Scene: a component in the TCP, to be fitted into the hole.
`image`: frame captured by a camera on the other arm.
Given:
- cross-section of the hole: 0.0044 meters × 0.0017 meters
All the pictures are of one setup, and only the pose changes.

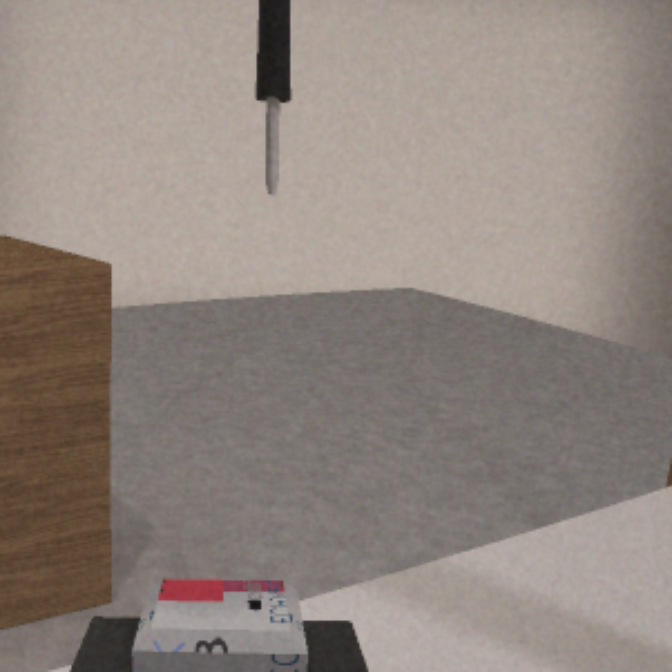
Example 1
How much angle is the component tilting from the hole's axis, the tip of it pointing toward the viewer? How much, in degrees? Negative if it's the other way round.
-1
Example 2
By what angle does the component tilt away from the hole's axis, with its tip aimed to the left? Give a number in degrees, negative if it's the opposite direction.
0
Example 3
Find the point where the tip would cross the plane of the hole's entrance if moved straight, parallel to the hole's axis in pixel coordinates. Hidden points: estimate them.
(262, 603)
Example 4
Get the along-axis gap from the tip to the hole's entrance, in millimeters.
54.8 mm

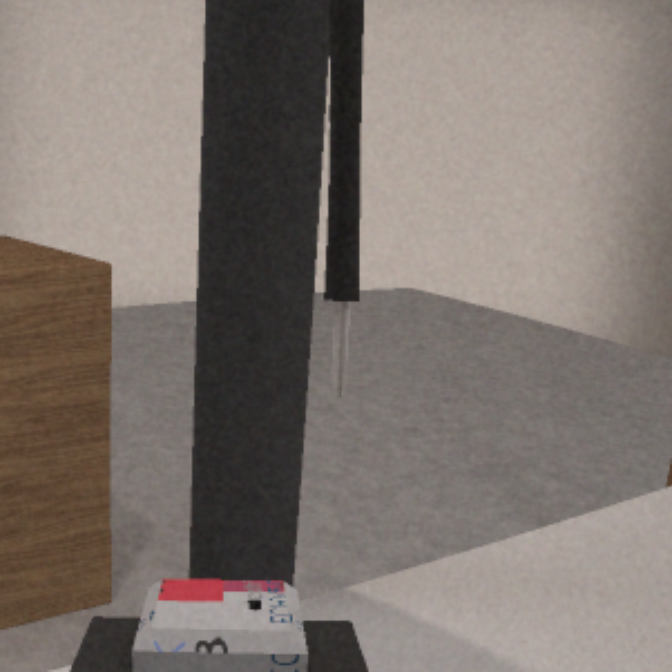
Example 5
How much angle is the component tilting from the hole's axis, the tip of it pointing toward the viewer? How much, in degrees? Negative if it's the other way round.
0
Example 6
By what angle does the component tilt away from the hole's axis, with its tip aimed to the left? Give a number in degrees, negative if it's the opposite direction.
0
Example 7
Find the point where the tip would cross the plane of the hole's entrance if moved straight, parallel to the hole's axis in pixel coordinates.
(329, 605)
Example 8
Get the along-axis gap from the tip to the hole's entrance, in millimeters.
29.0 mm
